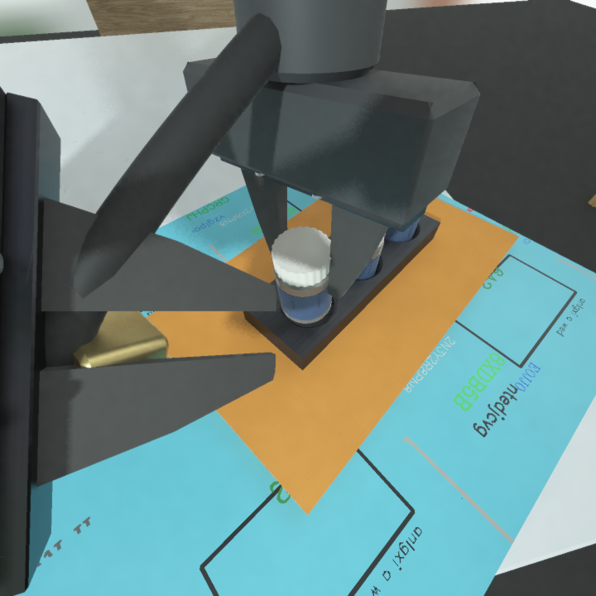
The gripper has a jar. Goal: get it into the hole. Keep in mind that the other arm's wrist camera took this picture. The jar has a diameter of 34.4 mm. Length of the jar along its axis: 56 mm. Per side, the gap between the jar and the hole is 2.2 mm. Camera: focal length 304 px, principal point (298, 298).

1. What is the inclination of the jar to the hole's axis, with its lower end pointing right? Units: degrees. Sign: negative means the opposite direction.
3
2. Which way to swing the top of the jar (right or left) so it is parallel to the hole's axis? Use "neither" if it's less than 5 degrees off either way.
neither
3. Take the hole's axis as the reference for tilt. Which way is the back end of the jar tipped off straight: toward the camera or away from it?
The back end is tipped toward the camera.
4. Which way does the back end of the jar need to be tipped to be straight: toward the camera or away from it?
The back end needs to be tipped away from the camera.
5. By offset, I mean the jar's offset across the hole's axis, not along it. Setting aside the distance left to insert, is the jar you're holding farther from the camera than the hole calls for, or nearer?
Nearer
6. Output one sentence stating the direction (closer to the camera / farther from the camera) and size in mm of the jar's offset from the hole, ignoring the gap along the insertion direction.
The jar is 8 mm closer to the camera.
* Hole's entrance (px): (308, 302)
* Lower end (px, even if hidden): (306, 302)
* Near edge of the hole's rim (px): (307, 325)
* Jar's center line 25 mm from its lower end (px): (304, 282)
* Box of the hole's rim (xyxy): [281, 282, 334, 325]
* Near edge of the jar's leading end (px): (305, 322)
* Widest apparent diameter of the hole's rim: 53 px
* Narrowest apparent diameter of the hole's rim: 43 px
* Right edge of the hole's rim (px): (334, 303)
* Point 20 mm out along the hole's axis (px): (308, 285)
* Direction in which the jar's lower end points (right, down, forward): [0.07, 0.52, 0.85]
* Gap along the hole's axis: 0.011 m
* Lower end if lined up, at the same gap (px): (308, 293)
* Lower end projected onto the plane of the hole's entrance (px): (306, 311)
